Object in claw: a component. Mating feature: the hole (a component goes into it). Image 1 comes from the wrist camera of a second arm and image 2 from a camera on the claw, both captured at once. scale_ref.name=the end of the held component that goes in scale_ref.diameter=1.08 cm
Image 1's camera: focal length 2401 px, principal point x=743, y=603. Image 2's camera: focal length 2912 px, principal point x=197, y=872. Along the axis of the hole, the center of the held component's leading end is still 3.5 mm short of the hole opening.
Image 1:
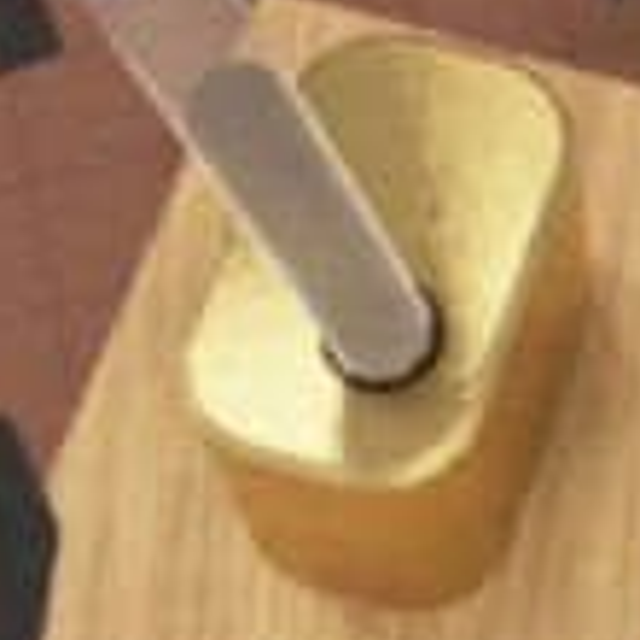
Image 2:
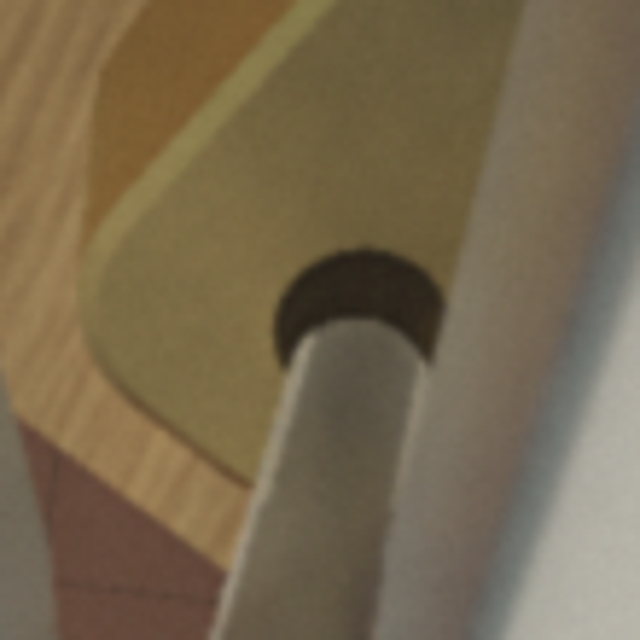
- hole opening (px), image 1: x=382, y=333
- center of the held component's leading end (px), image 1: x=383, y=336
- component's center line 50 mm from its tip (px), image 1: x=218, y=82
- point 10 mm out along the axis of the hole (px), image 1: x=369, y=288
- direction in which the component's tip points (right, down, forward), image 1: [0.14, 0.33, 0.93]
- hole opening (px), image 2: x=361, y=331
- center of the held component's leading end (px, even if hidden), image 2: x=360, y=379
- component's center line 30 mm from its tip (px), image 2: x=314, y=564
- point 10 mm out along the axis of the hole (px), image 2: x=366, y=391
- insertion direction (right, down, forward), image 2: [0.00, -0.60, 0.80]
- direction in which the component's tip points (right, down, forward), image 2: [0.15, -0.56, 0.81]
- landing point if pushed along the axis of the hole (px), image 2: x=358, y=358
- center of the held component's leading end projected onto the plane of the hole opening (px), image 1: x=388, y=351

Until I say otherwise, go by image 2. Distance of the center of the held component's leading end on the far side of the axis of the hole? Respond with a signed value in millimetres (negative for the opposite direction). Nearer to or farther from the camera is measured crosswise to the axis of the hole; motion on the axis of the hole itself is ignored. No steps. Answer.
2.2

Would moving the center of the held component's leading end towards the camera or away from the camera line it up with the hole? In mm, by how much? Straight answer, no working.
towards, 2.2 mm

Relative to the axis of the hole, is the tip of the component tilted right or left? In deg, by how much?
right, 8 deg

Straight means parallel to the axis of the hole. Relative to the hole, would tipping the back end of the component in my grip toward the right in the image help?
Yes

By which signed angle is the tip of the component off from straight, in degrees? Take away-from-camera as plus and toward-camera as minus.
+3°
